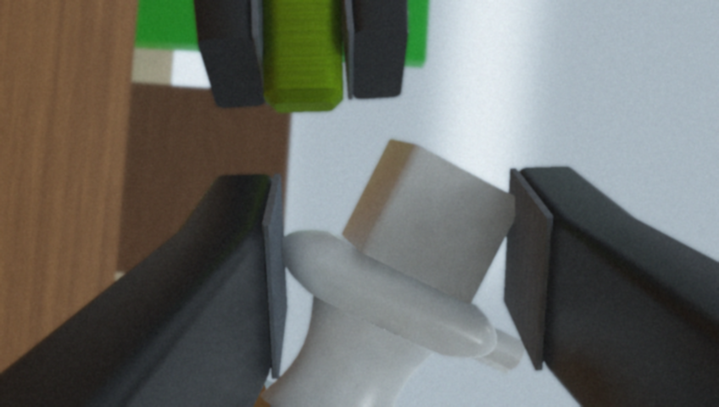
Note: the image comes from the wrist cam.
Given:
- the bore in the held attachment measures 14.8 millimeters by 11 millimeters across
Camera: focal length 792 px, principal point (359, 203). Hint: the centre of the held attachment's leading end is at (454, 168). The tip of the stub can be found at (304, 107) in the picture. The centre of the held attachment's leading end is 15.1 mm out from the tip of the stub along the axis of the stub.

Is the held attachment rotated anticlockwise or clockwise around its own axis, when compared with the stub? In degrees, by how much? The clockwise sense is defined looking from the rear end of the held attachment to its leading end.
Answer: 15° clockwise
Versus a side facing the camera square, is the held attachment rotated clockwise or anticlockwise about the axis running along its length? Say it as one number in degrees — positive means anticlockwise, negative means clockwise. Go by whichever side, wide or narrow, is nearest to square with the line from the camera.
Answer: -20
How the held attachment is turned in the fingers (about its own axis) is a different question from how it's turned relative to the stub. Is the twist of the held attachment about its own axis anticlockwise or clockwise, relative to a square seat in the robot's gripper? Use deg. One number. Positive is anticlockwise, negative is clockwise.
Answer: -12
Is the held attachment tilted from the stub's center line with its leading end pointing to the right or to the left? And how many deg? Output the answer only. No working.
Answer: 29° right
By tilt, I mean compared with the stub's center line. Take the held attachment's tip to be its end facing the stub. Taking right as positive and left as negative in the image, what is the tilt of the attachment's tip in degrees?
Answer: 29°
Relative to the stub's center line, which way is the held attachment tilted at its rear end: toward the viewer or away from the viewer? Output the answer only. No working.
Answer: Away
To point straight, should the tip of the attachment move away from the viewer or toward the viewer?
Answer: away
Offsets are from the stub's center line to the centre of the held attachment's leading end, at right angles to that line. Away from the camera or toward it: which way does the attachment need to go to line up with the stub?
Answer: away
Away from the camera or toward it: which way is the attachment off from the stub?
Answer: toward
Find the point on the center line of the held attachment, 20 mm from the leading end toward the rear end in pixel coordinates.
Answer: (397, 279)
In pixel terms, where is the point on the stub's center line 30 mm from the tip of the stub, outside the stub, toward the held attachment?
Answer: (307, 272)
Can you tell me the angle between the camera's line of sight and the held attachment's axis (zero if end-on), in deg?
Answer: 86
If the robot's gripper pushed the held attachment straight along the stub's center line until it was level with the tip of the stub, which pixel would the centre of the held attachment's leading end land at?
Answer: (450, 76)
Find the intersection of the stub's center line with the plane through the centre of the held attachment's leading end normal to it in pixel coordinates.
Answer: (306, 189)
